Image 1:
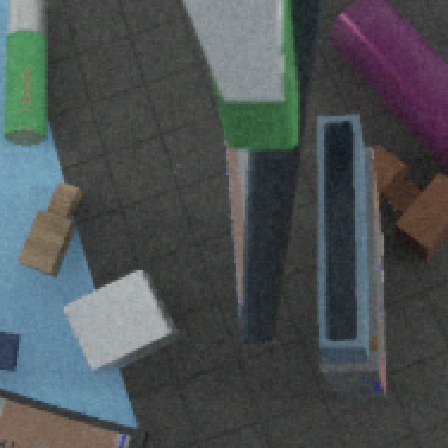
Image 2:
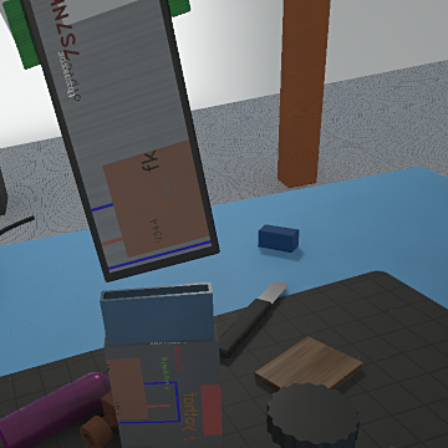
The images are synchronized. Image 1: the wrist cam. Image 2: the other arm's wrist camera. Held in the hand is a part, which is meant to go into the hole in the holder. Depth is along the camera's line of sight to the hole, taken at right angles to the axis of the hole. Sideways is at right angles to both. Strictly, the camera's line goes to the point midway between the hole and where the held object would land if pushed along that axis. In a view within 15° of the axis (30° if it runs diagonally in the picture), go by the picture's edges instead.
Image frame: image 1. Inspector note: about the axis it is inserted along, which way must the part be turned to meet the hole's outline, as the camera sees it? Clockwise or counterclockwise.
clockwise
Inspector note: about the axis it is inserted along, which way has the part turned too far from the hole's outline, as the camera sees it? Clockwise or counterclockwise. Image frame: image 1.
counterclockwise
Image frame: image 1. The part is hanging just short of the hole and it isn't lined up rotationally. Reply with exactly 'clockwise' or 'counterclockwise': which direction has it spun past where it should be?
counterclockwise
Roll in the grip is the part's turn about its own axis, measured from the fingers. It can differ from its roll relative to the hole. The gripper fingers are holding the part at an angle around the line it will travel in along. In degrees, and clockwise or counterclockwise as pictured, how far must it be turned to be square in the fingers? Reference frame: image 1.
6 degrees, clockwise
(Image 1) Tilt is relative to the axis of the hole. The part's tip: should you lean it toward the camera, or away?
away
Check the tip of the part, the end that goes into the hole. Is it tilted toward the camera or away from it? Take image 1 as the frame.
Toward the camera
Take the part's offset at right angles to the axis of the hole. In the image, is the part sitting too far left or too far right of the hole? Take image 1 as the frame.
Left
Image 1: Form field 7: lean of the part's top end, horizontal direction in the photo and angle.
Right, 12°
